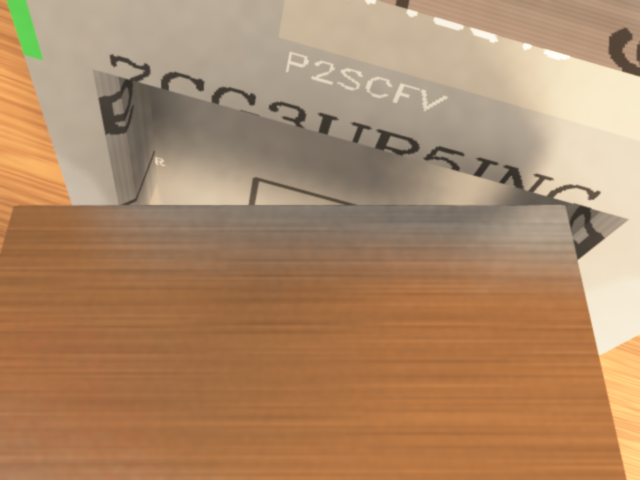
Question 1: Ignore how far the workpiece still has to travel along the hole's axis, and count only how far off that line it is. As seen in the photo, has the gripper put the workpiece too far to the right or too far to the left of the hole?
It has put it too far to the left.

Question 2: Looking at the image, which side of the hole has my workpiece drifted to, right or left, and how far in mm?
Left, 1.1 mm

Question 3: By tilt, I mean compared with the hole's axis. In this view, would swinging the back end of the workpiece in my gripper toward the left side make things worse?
No

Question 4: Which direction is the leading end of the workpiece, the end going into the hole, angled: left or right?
left

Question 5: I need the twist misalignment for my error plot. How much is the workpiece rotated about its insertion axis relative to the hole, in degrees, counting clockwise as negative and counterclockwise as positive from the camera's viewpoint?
10.3°

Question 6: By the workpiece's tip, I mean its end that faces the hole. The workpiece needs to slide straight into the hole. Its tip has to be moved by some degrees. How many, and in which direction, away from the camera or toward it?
6.7 degrees, toward the camera.

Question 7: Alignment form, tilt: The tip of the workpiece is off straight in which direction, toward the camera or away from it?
The tip is off straight by 6.7° away from the camera.

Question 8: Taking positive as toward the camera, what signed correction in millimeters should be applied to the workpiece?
-3.7 mm

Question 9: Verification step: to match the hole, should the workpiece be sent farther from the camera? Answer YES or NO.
YES

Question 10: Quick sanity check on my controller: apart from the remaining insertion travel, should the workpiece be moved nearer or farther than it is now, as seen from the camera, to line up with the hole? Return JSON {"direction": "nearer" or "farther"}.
{"direction": "farther"}
